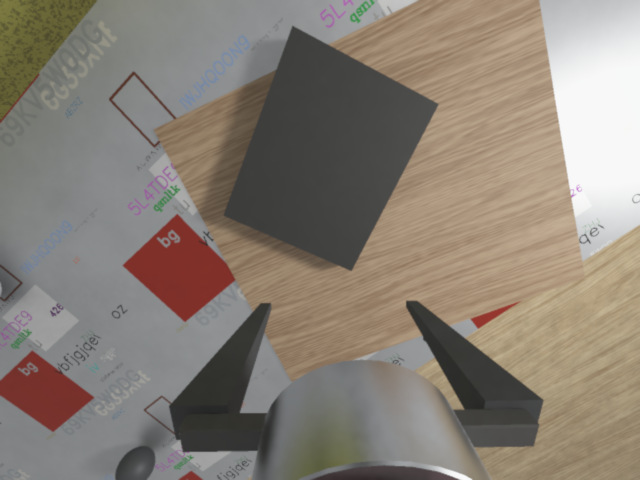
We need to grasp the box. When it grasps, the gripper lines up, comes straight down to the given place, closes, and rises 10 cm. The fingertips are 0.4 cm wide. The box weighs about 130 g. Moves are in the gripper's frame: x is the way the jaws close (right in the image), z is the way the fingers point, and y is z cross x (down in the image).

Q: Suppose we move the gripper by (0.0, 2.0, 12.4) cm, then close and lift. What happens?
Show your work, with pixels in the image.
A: Open fingertips: (293, 263) and (367, 262)
Their height above the table: 0.9 cm
Way in: clear.
The fingers overlap it by 1.3 cm from their tips.
They only catch its edge, so the first finger pushes it aside.
Answer: A finger catches its edge, and pushes it aside.

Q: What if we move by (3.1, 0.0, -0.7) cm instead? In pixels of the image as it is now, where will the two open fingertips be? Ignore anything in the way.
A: (324, 310) and (465, 308)

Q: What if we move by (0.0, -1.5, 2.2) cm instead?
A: (275, 268) and (396, 265)
